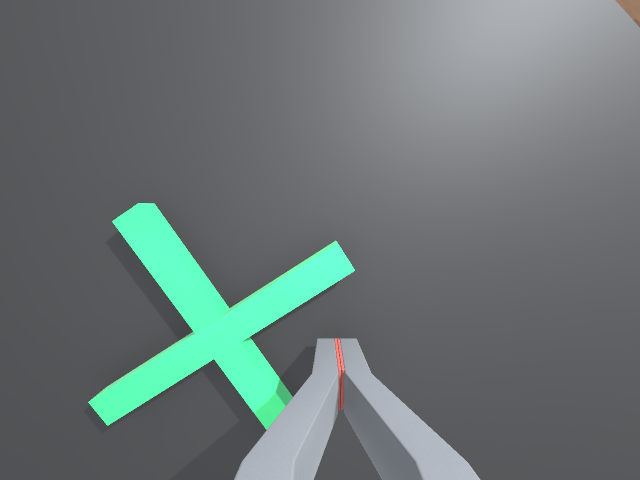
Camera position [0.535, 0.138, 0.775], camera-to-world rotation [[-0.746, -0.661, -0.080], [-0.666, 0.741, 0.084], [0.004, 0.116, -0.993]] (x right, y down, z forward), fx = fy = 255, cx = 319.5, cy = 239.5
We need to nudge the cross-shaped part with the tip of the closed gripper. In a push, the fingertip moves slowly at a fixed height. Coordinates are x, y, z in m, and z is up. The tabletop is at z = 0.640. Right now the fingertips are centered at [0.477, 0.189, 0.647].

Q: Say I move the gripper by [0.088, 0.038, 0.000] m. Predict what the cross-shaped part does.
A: It slides, and turns counterclockwise by about 25° (seen from above).

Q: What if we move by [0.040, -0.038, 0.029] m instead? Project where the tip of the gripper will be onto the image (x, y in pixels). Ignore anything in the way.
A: [331, 265]
